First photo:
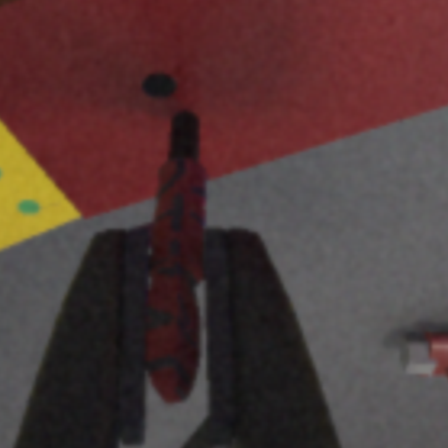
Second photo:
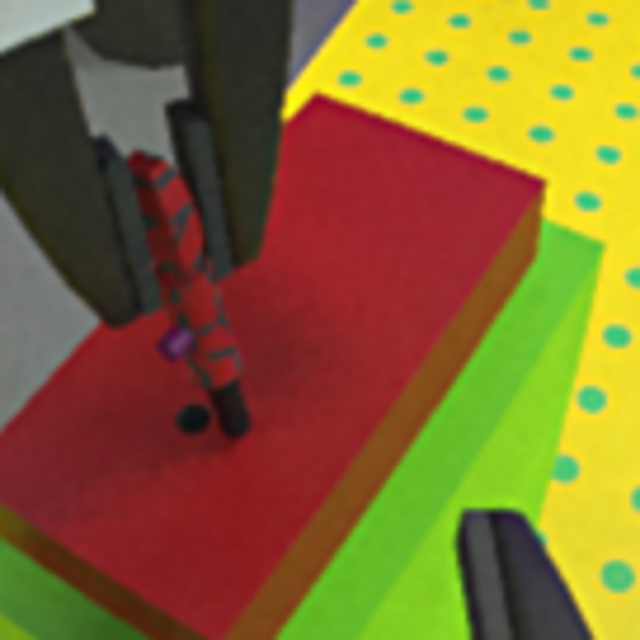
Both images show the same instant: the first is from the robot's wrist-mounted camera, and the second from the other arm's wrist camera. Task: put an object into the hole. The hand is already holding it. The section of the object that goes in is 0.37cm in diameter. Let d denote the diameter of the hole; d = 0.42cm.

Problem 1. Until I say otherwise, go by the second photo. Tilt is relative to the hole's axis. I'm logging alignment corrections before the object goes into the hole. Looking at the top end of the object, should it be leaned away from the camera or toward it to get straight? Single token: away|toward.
toward

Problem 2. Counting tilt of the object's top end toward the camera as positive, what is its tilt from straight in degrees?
-6°

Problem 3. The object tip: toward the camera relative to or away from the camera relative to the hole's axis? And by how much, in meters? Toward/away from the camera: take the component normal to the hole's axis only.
Toward, 0.003 m

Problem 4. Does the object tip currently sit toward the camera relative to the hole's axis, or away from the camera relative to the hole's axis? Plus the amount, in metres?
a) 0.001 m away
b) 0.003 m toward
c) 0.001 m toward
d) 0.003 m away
b
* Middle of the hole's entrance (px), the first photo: (159, 85)
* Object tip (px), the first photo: (185, 121)
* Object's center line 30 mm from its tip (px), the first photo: (174, 312)
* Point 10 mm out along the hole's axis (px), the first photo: (158, 145)
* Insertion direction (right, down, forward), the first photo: [-0.01, -0.66, 0.76]
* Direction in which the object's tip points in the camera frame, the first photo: [0.04, -0.55, 0.83]
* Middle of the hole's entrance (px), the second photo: (193, 418)
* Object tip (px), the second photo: (236, 426)
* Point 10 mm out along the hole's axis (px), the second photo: (180, 368)
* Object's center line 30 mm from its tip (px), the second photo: (167, 232)
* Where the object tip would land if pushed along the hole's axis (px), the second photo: (237, 433)
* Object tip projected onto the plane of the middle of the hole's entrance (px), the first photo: (185, 112)

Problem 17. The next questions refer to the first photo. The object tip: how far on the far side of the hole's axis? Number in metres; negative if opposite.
0.005

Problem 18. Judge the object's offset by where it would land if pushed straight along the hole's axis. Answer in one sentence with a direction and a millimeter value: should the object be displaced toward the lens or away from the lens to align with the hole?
It should be displaced 5 mm toward the lens.
